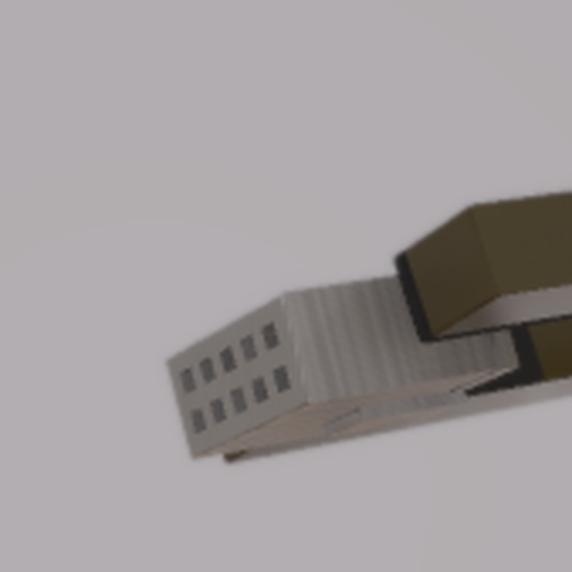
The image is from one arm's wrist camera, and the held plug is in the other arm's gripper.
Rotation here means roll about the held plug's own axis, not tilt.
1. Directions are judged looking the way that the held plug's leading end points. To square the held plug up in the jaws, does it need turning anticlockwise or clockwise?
clockwise
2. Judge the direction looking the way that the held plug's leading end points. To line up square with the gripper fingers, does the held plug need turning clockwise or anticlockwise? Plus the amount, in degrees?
clockwise, 4°
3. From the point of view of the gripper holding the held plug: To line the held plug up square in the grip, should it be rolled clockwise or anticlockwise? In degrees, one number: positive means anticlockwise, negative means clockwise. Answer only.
-4
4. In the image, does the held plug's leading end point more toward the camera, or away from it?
toward
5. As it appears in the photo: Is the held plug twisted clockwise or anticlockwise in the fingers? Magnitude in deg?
clockwise, 4°
